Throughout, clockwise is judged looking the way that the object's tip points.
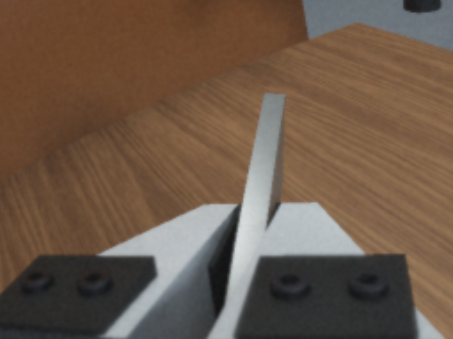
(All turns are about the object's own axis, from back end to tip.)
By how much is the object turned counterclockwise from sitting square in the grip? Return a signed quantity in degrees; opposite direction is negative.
-7
